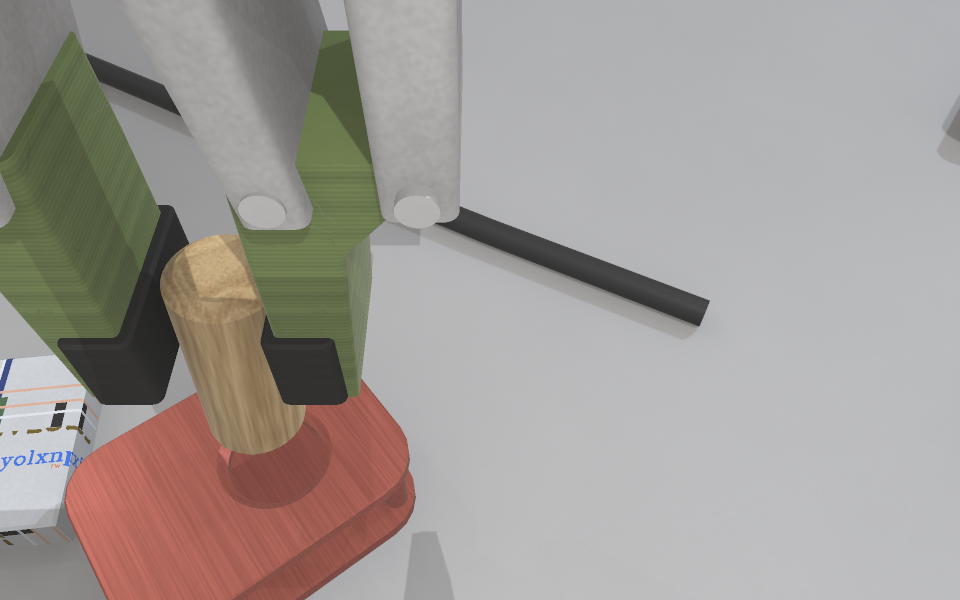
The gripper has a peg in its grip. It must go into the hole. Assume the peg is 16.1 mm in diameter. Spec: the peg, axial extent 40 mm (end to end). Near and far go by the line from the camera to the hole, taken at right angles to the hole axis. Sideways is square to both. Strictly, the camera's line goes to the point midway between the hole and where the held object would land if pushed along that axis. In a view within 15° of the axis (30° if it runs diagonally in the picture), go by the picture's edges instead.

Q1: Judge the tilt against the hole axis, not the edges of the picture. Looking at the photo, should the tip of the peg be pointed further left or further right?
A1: It should be pointed further right.
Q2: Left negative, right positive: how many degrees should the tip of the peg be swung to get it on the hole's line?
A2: 5°
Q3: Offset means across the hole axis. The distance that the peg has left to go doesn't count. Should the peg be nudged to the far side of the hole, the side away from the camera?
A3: No
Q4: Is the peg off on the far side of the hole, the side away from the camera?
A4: Yes
